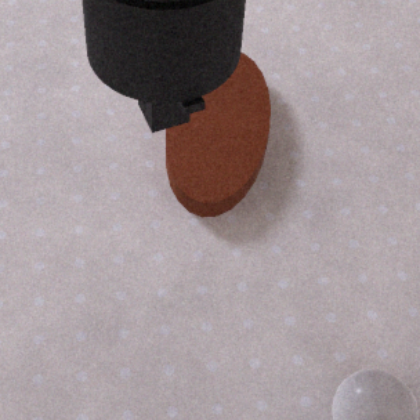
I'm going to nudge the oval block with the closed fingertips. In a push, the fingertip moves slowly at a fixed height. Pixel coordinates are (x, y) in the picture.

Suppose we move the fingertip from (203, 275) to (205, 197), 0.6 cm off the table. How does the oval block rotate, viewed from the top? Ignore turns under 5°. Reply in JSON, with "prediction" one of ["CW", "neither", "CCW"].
{"prediction": "neither"}
